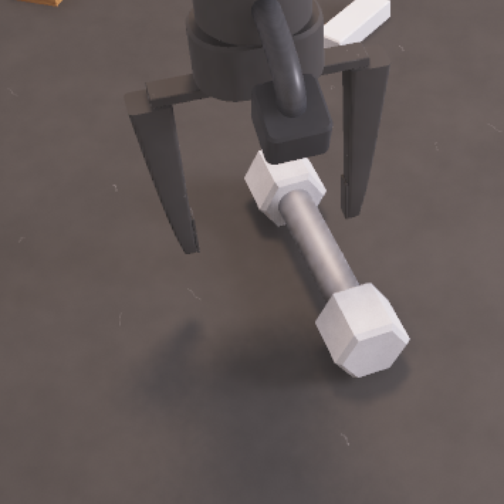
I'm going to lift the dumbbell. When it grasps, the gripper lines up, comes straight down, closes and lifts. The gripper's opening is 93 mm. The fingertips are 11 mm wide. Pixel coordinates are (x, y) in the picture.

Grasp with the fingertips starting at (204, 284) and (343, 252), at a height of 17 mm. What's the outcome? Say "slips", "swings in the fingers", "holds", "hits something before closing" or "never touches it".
holds
